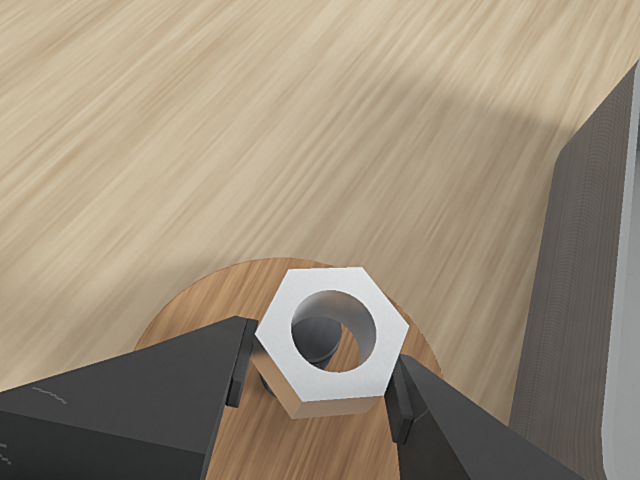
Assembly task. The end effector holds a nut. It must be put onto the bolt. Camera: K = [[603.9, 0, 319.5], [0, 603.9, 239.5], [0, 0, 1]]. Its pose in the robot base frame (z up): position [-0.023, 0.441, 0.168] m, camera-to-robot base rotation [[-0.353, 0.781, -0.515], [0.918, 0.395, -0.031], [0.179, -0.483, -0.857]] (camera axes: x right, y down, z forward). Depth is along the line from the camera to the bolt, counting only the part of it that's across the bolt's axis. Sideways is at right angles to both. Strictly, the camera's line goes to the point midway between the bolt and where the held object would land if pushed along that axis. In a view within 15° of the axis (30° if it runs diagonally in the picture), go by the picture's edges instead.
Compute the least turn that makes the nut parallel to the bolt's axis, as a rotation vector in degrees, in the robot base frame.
[0, 0, 0]
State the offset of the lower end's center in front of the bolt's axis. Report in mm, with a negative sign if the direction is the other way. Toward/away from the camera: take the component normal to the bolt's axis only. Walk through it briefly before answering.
Lower end at [321, 353], bolt at [308, 327]
Gap along the axis ≈ 6.2 mm
Pushed straight on, it lands at [315, 362]
Its miss has a component of 27.7 px toward the viewer
Scale that way ≈ 4.32 px/mm
Offset = 27.7 / 4.32 = 6.4 mm
Answer: 6.4
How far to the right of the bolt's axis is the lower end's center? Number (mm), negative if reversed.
4.9
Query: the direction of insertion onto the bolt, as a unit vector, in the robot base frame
[0.00, 0.00, -1.00]
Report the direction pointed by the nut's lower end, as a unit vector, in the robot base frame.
[0.00, 0.00, -1.00]
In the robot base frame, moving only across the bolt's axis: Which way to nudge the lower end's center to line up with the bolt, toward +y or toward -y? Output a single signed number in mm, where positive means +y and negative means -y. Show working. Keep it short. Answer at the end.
Move to the right ≈ -4.9 mm, along [0.07, 1.00, 0.00]
Move away from the viewer ≈ 6.4 mm, along [-1.00, 0.07, 0.00]
y: -4.9 × 1.0 + 6.4 × 0.07 = -4.5 mm
Answer: -4.5
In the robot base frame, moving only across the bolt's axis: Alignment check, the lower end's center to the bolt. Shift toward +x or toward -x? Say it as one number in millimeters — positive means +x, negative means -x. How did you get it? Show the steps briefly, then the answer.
Move to the right ≈ -4.9 mm, along [0.07, 1.00, 0.00]
Move away from the viewer ≈ 6.4 mm, along [-1.00, 0.07, 0.00]
x: -4.9 × 0.07 + 6.4 × -1.0 = -6.7 mm
Answer: -6.7
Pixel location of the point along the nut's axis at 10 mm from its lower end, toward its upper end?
[330, 336]
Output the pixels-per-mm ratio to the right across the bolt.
4.5
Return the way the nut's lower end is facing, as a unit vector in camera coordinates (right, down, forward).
[-0.18, 0.48, 0.86]
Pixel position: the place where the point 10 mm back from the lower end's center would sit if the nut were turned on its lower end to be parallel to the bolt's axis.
[330, 336]
